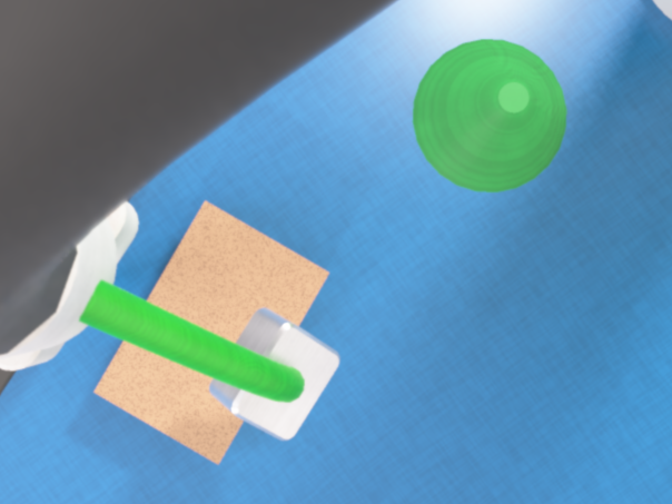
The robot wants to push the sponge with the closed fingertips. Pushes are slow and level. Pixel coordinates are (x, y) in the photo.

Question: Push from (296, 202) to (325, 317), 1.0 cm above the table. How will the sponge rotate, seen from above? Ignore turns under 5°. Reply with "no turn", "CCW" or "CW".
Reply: CW
